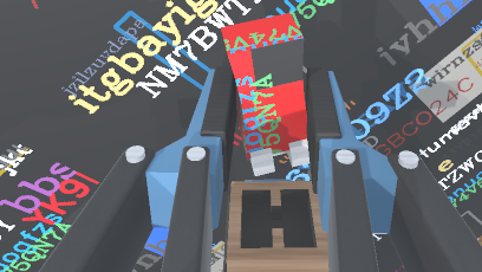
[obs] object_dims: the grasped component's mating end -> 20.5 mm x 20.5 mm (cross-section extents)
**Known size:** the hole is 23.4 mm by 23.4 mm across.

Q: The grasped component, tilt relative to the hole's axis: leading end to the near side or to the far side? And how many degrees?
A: Far side, 6°

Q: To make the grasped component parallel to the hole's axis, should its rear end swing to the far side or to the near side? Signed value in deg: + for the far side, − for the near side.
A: 6

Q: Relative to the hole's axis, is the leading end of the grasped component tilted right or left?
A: Right

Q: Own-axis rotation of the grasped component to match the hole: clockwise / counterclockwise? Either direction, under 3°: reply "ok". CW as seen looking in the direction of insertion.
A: Clockwise

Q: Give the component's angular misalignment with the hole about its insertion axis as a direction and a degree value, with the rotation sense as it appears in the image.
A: anticlockwise 11 deg

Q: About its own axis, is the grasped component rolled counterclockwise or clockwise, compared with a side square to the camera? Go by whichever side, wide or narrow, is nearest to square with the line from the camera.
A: Counterclockwise

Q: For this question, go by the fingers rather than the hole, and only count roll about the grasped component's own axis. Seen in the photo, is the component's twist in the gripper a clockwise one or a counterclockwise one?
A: It's a counterclockwise twist.

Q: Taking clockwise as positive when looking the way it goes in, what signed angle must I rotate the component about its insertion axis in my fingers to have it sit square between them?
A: 13°

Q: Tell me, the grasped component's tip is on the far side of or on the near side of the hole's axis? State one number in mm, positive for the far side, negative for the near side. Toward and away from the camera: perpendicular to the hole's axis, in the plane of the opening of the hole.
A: 20

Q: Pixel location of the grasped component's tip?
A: (277, 148)

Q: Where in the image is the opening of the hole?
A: (276, 216)

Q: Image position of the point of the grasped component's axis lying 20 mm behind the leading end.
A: (271, 105)

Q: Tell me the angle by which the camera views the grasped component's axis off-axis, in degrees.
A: 45°

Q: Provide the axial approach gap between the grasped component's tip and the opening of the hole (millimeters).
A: 10 mm

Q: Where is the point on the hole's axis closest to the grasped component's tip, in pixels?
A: (277, 192)
